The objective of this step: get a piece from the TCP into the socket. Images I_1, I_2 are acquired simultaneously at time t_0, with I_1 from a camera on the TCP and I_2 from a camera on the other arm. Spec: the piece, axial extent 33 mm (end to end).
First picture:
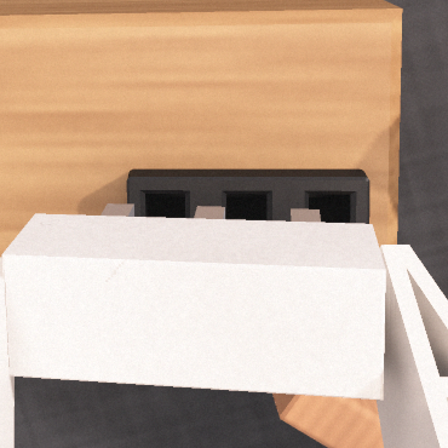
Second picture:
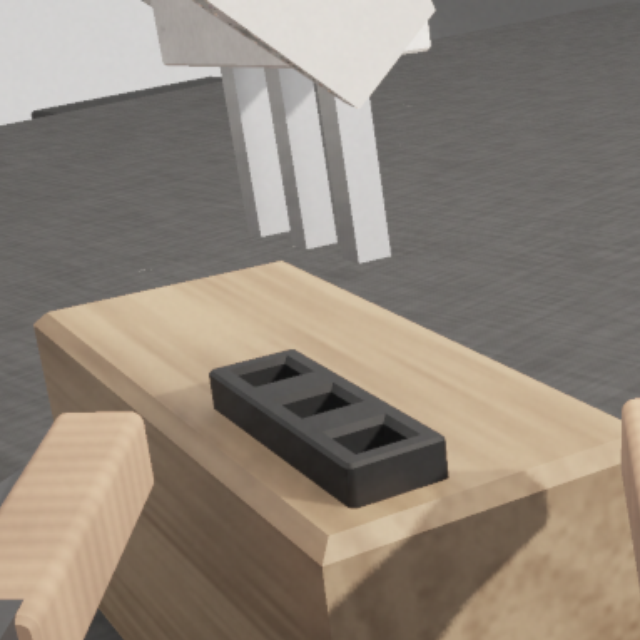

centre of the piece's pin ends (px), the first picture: (211, 219)
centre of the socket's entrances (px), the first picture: (246, 214)
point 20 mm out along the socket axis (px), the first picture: (253, 263)
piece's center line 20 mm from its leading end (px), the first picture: (198, 276)
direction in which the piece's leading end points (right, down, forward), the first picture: [0.19, -0.16, 0.97]
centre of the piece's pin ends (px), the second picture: (314, 243)
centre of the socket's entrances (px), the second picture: (317, 399)
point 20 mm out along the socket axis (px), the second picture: (295, 217)
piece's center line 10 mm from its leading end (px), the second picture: (300, 149)
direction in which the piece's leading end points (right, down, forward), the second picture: [0.11, 0.93, 0.35]
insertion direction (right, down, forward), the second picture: [0.06, 0.91, 0.41]
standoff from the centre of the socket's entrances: 15.3 mm
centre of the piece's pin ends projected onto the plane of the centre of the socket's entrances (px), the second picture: (330, 377)
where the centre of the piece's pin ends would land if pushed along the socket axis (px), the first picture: (210, 187)
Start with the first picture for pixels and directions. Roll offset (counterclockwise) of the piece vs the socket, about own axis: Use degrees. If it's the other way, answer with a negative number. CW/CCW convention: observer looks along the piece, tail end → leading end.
0.1
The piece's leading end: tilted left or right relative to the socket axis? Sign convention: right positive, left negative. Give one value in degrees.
4.5
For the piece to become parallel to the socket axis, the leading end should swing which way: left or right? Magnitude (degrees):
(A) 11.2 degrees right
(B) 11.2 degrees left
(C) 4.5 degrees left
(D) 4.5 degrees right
C
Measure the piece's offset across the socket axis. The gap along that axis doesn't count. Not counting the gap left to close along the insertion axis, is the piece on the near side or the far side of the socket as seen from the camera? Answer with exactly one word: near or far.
near
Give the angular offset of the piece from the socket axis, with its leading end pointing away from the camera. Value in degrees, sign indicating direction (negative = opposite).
0.1
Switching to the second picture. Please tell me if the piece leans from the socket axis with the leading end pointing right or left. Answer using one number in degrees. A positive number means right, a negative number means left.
2.1
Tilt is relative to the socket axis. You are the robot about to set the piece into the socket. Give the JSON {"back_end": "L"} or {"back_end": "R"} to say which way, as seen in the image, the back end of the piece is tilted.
{"back_end": "L"}
